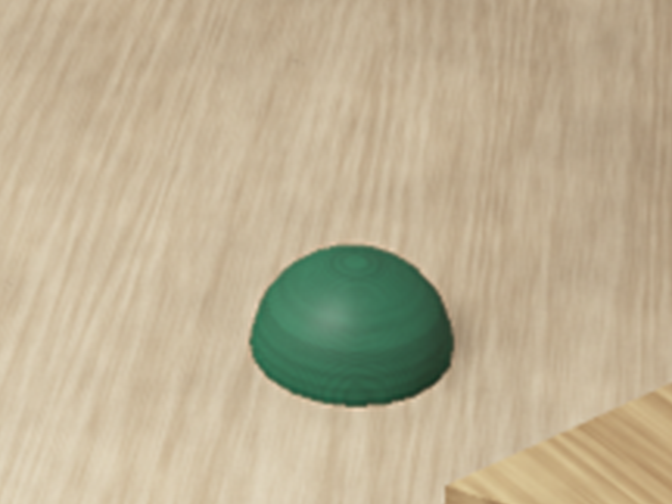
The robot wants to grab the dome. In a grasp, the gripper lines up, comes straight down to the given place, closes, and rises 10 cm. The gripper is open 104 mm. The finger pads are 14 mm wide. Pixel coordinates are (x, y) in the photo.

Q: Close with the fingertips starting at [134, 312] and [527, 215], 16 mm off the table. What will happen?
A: It slips out of the fingers as they lift.
